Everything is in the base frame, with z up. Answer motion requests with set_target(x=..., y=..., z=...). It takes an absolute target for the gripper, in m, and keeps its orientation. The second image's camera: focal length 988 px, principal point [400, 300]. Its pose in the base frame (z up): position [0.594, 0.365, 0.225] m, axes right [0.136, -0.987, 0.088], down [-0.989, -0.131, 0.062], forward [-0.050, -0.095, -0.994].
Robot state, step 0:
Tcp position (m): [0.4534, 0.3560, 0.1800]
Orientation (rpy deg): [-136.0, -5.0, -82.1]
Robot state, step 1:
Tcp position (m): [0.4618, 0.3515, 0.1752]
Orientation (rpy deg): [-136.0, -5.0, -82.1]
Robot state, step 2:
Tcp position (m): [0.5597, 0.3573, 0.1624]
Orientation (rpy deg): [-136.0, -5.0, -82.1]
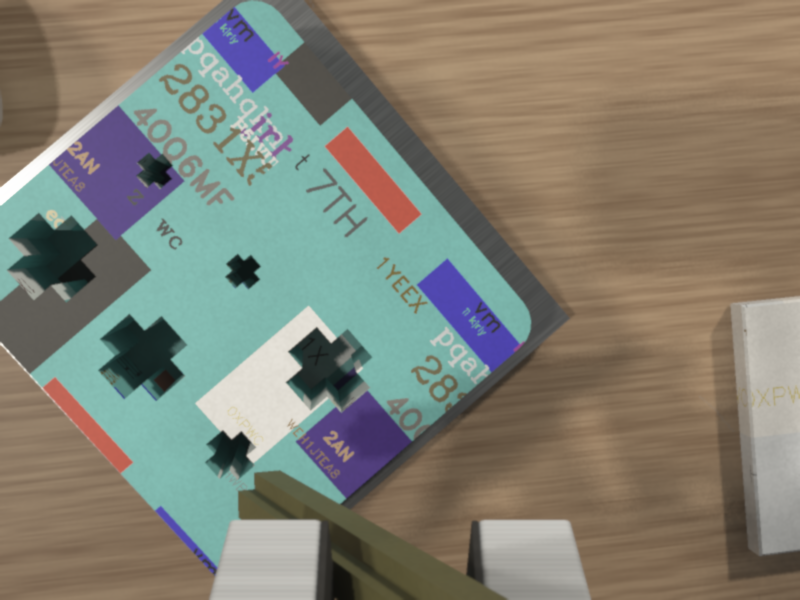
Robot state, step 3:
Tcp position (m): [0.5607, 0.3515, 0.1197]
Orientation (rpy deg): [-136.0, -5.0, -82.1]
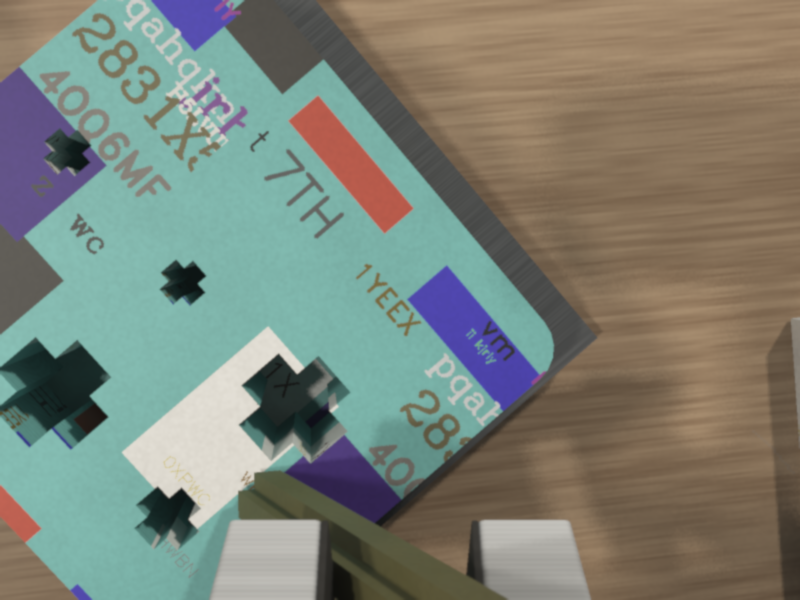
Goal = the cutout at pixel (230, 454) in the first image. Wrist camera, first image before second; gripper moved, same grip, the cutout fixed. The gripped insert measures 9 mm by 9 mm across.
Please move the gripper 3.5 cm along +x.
set_target(x=0.5957, y=0.3515, z=0.1197)
